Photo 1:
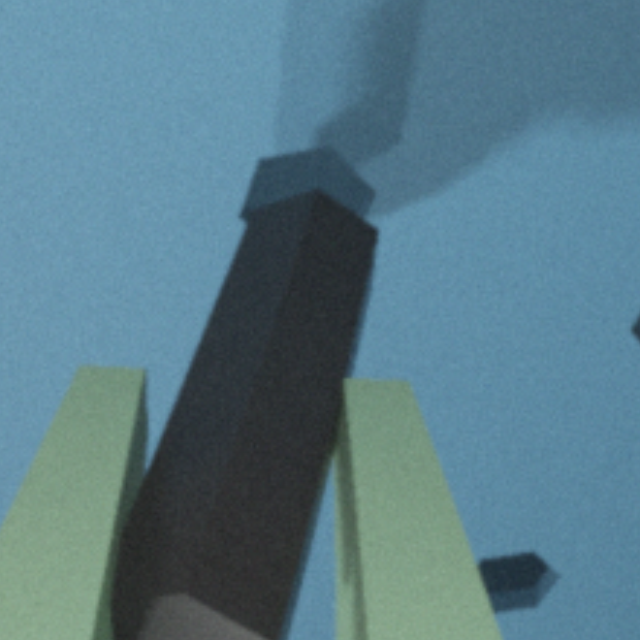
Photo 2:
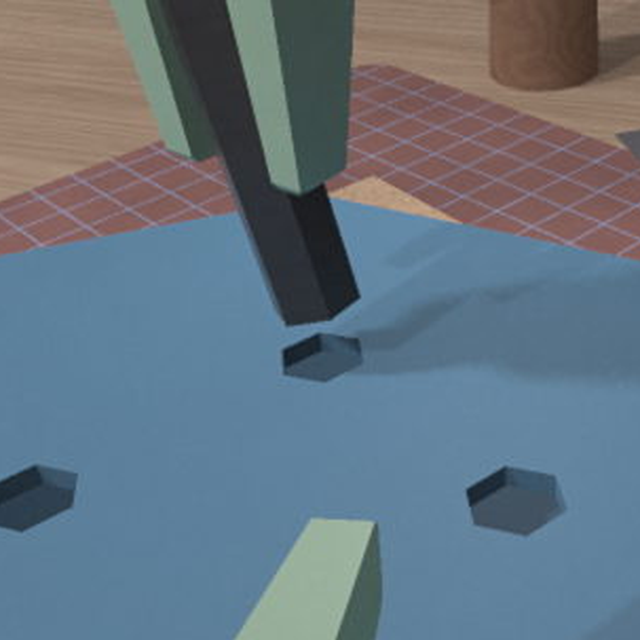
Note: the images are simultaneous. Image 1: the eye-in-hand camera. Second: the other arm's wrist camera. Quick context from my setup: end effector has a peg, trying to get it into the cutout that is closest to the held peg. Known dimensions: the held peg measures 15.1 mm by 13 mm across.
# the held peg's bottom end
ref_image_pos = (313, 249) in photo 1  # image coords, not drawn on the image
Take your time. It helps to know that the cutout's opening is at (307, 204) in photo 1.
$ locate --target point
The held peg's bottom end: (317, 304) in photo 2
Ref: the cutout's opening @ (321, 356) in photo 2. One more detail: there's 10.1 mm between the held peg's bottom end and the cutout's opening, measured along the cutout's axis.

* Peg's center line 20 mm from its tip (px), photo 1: (274, 375)
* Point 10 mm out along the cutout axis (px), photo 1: (307, 255)
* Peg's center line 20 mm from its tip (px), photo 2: (277, 188)
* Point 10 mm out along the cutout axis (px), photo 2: (312, 306)
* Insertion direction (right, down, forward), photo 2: [0.04, 0.74, 0.67]
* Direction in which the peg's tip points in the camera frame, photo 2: [0.21, 0.77, 0.60]
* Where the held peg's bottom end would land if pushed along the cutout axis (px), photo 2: (327, 355)
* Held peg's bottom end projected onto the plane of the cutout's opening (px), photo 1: (312, 199)

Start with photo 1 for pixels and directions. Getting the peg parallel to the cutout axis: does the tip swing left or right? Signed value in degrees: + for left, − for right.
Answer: 10

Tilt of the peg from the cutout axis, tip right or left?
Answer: Right

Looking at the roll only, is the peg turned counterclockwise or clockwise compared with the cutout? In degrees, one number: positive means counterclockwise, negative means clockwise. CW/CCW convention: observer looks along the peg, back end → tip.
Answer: 15
